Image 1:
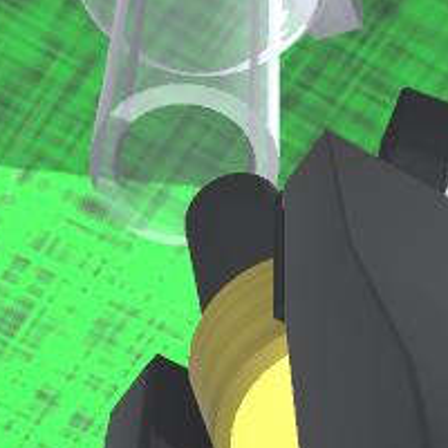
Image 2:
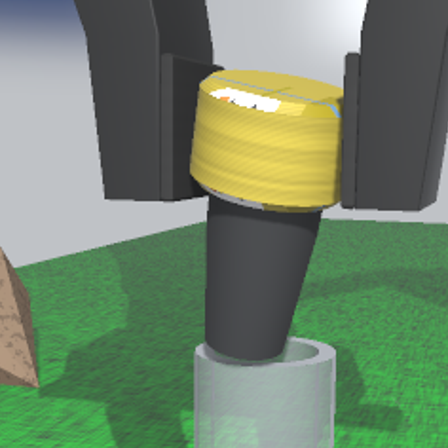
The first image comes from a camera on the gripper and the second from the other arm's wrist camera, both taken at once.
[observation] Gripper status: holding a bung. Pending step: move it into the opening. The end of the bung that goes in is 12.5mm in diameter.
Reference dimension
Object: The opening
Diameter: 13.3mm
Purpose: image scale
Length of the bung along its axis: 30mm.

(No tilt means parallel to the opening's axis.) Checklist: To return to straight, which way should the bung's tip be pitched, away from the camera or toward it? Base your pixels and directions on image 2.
The tip should be pitched 13.8° toward the camera.

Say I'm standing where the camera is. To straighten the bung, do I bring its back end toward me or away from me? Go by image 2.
Away

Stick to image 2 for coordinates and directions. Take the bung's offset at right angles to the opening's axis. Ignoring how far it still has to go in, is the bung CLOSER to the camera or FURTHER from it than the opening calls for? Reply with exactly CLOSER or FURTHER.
CLOSER

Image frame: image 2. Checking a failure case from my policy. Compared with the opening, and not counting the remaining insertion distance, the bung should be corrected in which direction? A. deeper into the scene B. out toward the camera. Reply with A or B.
A

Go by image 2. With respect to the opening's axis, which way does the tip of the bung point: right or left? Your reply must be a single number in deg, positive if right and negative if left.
-7.3

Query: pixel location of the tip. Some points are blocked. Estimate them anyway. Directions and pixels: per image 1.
(234, 218)

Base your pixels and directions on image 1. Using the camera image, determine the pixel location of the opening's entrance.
(184, 166)

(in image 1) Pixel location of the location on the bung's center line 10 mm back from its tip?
(262, 278)

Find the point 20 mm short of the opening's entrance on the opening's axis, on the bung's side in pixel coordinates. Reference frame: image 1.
(171, 304)

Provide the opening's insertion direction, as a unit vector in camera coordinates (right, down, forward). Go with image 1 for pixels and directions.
[-0.01, -0.36, 0.93]

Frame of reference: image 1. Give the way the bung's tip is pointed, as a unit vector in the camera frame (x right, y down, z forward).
[-0.27, -0.30, 0.92]

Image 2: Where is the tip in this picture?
(244, 341)

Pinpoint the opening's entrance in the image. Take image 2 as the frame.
(265, 350)

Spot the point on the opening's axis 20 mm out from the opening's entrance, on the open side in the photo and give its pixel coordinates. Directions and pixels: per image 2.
(268, 188)

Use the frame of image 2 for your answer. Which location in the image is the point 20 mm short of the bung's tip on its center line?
(269, 179)

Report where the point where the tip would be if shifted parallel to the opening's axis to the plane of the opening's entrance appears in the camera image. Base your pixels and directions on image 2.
(244, 360)

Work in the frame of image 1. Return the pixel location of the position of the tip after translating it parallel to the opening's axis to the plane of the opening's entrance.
(235, 203)

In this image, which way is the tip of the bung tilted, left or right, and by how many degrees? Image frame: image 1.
Left, 15.0 degrees

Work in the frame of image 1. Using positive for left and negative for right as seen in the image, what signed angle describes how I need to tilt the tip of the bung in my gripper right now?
-15.0°
